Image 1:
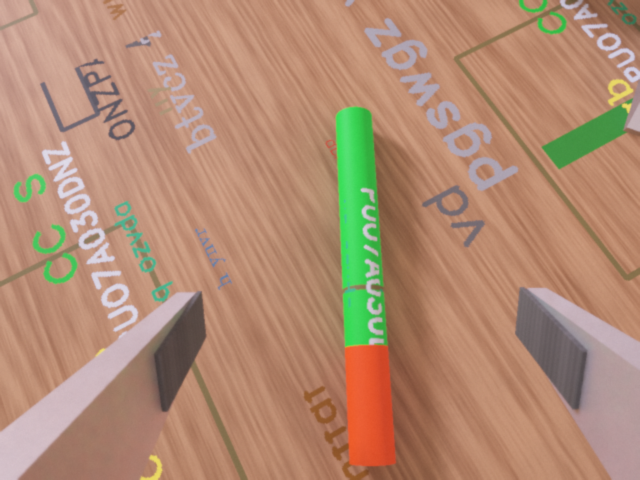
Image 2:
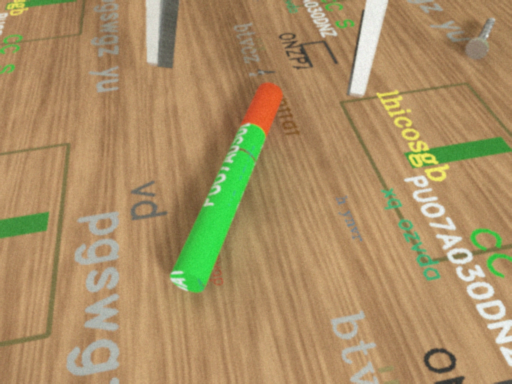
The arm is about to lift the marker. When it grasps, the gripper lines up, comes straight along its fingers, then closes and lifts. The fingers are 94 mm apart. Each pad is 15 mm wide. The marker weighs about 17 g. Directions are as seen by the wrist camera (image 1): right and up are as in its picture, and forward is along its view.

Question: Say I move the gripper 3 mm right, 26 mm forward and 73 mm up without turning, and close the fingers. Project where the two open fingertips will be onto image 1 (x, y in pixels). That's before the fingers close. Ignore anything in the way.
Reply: (229, 98) and (495, 91)

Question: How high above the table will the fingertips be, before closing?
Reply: 47 mm

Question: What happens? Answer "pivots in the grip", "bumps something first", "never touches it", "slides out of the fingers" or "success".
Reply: never touches it

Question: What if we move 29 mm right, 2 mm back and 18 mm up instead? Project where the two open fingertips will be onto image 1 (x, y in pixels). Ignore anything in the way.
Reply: (300, 256) and (619, 252)

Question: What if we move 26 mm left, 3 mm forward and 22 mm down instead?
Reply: (121, 385) and (426, 382)
